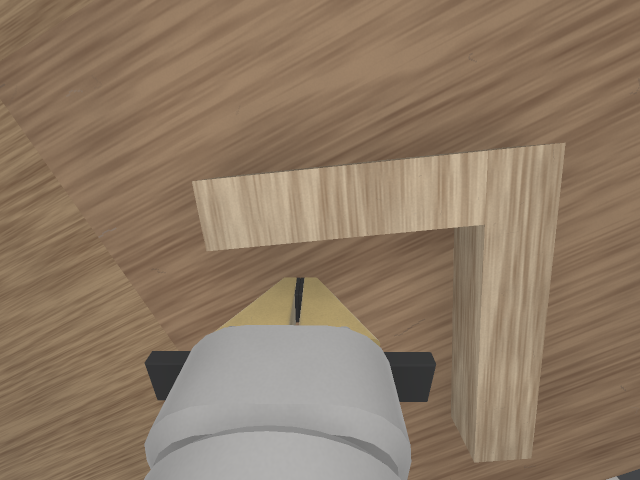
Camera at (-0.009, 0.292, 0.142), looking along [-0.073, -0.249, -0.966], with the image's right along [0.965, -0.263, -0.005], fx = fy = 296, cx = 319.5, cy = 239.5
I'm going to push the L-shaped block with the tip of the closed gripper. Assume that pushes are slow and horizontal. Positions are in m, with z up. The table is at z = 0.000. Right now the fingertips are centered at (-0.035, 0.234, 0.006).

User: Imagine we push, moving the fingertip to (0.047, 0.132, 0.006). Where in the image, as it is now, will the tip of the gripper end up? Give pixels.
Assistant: (490, 415)

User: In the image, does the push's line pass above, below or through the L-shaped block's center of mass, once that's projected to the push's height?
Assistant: Below it

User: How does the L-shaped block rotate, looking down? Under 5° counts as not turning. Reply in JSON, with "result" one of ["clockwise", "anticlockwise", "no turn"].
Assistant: {"result": "anticlockwise"}

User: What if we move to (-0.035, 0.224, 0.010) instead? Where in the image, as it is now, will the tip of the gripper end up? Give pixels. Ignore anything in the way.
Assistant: (305, 311)
